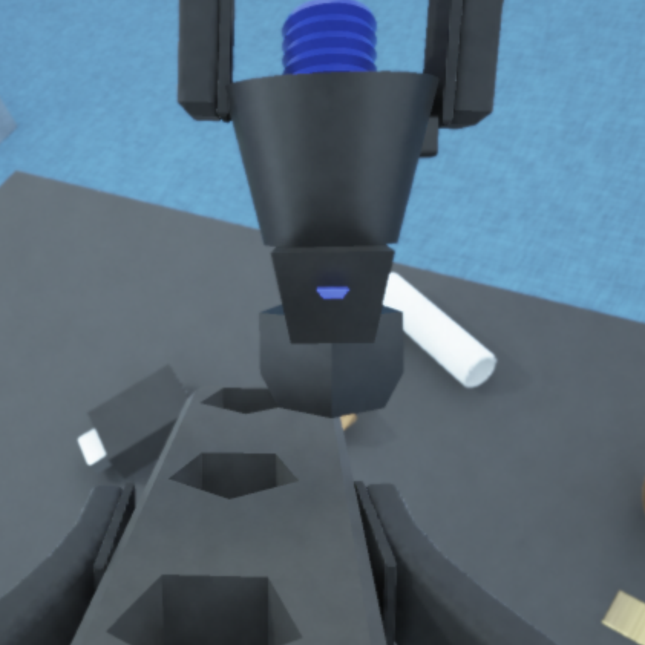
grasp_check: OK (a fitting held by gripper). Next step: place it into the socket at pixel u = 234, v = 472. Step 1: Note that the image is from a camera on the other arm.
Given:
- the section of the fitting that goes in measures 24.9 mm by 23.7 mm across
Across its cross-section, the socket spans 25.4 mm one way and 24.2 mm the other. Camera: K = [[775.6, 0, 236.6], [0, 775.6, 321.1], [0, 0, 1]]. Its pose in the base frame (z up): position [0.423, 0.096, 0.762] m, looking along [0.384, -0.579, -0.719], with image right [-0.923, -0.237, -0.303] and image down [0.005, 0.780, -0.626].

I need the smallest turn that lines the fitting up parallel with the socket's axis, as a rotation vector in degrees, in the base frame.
[-1, -1, -1]
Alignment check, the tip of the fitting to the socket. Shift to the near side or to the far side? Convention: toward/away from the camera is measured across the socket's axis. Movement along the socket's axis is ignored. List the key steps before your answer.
Leading end at [330, 403], socket at [234, 472]
Gap along the axis ≈ 17.0 mm
Pushed straight in, it lands at [329, 491]
Its miss has a component of 18.7 px to the near side
Scale that way ≈ 2.01 px/mm
Offset = 18.7 / 2.01 = 9.3 mm
Final answer: Far side
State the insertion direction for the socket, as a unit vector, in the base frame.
[0.06, 0.66, -0.75]
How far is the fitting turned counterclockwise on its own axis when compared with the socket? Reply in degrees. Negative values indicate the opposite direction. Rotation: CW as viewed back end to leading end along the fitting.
-2
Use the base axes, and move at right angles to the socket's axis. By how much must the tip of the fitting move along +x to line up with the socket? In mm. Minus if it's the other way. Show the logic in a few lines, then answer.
Move right ≈ -18.2 mm, along [-0.94, -0.20, -0.26]
Move to the far side ≈ 9.3 mm, along [0.33, -0.72, -0.61]
x: -18.2 × -0.94 + 9.3 × 0.33 = 20.2 mm
Final answer: 20.2
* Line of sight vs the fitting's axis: 75°
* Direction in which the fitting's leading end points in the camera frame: [0.02, 0.99, 0.15]
